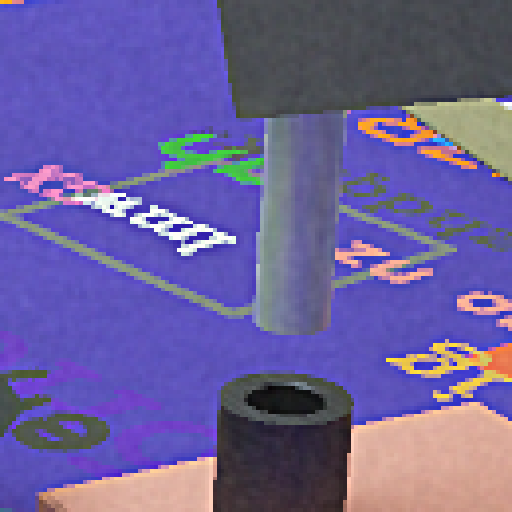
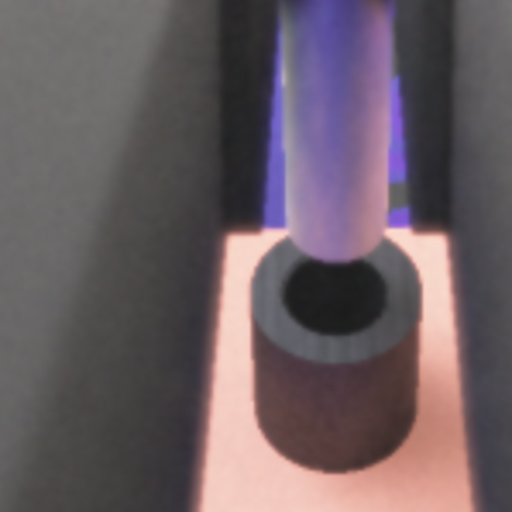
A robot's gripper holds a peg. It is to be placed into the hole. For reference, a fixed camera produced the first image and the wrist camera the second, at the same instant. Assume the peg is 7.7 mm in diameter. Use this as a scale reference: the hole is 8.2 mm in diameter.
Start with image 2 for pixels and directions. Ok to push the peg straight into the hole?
Yes. It's lined up and straight, so push it straight in.
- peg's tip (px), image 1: (291, 321)
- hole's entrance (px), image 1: (286, 398)
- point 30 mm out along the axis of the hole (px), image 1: (306, 110)
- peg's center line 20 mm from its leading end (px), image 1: (305, 127)
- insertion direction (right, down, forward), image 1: [-0.04, 0.88, 0.48]
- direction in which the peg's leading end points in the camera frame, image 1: [-0.04, 0.88, 0.48]
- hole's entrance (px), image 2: (336, 290)
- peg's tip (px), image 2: (336, 221)
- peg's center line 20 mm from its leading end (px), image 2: (336, 32)
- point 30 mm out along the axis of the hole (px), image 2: (337, 15)
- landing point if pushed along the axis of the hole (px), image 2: (336, 291)
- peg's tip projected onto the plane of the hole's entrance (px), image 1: (286, 398)
